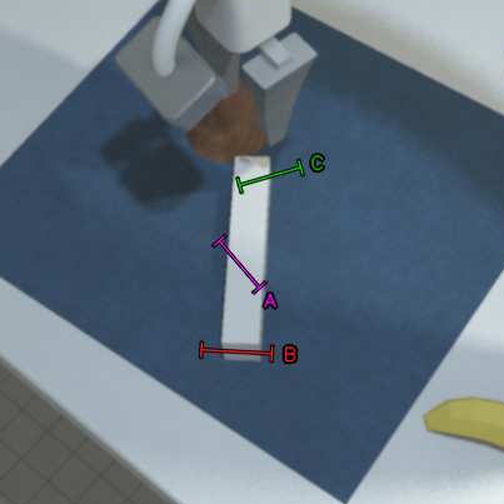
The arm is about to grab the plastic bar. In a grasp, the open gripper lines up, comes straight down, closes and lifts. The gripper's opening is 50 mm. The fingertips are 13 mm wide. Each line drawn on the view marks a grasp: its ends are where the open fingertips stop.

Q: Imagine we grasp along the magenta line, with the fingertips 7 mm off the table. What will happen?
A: A finger hits the plastic bar on the way in.
